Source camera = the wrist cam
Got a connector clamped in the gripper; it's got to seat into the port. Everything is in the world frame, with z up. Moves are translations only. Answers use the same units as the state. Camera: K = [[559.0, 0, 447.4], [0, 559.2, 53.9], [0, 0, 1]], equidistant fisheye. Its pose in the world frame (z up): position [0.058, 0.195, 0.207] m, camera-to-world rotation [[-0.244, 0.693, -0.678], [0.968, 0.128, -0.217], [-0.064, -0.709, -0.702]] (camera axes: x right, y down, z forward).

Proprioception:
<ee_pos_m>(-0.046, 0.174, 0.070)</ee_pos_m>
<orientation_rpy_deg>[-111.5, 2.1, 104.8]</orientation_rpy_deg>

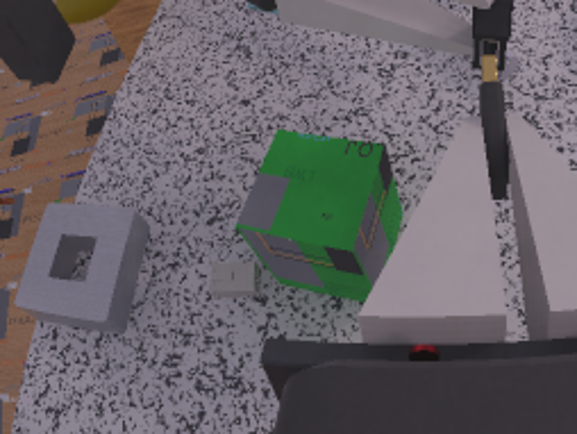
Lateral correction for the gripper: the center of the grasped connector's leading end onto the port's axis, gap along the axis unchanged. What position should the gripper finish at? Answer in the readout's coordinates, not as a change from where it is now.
(-0.046, 0.174, 0.070)
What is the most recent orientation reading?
[-111.5, 2.1, 104.8]
